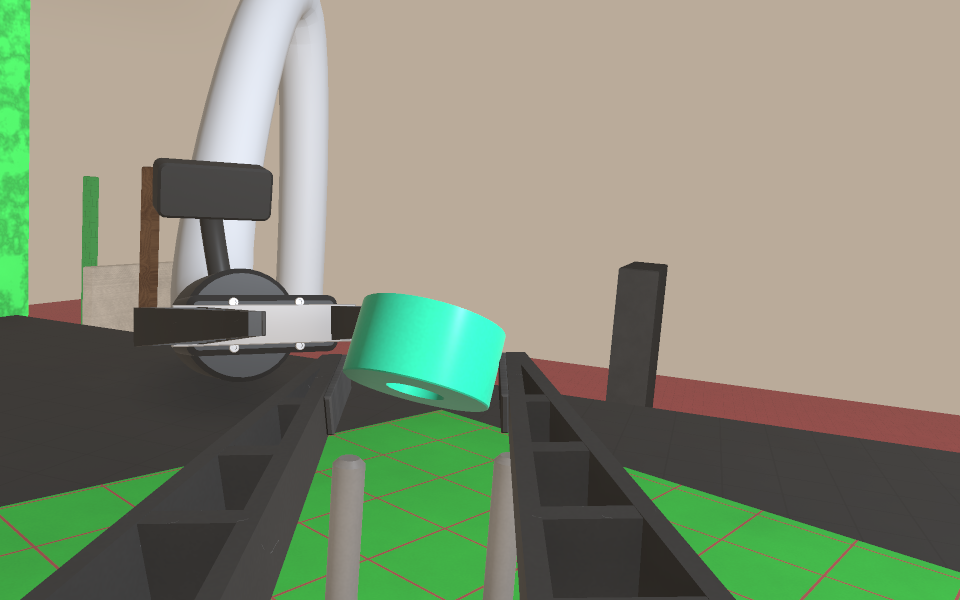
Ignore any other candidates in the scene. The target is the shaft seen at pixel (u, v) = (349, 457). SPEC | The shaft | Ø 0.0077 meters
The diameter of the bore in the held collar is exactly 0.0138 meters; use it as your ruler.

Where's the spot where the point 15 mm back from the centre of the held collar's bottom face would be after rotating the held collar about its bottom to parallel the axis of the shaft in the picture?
(419, 326)

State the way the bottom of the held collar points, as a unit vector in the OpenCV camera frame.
[-0.23, 0.93, -0.28]

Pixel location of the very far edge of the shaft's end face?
(350, 454)

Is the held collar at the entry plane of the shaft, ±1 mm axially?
no

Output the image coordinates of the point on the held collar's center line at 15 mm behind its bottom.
(431, 329)

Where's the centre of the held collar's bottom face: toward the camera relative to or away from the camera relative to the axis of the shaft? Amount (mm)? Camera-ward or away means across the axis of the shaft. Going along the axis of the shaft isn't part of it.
toward, 4.5 mm

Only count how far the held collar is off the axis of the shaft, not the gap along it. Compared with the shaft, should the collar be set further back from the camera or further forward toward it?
Further back

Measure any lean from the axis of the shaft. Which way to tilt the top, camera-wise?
Toward the camera.

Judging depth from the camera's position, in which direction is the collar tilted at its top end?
Away from the camera's position

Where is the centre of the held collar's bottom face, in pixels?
(415, 391)

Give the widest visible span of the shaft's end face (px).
21 px

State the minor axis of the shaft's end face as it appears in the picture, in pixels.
7 px

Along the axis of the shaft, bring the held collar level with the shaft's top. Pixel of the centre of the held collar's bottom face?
(410, 466)

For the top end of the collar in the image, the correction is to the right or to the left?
left

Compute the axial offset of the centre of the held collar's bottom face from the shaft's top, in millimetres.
17.8 mm
